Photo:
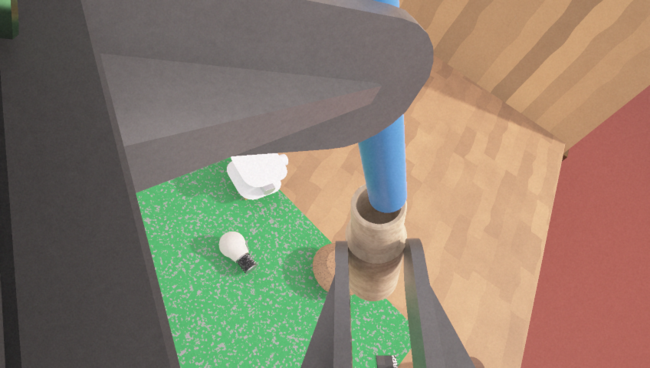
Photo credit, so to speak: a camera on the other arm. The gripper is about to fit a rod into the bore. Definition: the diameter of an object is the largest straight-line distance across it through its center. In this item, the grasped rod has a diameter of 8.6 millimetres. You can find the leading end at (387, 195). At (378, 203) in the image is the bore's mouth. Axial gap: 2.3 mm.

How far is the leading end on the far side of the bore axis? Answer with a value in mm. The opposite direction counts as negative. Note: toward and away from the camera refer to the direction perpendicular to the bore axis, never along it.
1.0
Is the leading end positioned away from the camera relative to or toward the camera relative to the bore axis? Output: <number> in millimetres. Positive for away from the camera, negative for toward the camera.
1.0
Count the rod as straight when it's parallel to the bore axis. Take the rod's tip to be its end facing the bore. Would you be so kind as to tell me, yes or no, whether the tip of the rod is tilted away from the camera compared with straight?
Yes
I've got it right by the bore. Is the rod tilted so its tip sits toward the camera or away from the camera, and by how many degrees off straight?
Tip away from the camera, 4°
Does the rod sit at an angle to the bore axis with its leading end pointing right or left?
Right
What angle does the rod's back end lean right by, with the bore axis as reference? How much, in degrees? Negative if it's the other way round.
-6
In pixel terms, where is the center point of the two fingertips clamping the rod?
(393, 63)
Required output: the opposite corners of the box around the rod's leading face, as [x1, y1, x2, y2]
[368, 179, 406, 212]
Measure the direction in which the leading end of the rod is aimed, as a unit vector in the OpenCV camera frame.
[0.17, 0.48, 0.86]
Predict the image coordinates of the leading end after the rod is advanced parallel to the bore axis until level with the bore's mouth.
(387, 200)
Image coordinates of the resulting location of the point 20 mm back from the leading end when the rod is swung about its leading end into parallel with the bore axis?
(394, 141)
